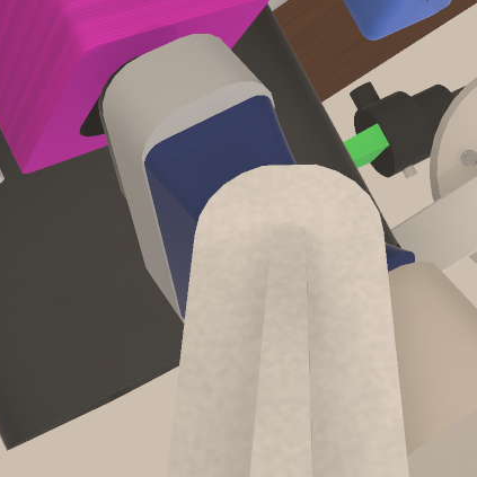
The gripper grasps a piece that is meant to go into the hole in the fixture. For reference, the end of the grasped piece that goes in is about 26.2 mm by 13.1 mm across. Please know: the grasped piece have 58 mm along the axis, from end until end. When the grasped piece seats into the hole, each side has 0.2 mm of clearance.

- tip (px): (152, 128)
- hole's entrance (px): (137, 92)
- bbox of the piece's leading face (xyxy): [99, 51, 200, 196]
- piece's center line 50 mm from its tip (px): (386, 426)
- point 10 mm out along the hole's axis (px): (171, 157)
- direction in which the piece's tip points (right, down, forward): [-0.55, -0.63, 0.55]
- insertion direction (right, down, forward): [-0.47, -0.88, 0.12]
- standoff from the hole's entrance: 6 mm
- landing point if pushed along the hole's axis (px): (131, 87)

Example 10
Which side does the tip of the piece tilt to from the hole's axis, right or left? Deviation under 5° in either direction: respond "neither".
left

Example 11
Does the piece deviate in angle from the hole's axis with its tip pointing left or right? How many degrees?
left, 8°

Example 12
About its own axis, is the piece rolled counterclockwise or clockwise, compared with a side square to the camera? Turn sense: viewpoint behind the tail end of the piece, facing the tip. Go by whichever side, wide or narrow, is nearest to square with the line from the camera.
clockwise

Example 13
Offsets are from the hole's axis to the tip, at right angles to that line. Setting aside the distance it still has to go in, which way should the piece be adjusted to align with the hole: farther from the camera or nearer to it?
Farther

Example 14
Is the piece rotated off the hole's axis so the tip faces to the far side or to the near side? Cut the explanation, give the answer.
far side

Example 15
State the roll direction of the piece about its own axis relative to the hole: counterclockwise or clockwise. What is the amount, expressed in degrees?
counterclockwise, 14°

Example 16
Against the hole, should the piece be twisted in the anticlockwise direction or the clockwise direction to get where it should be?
clockwise
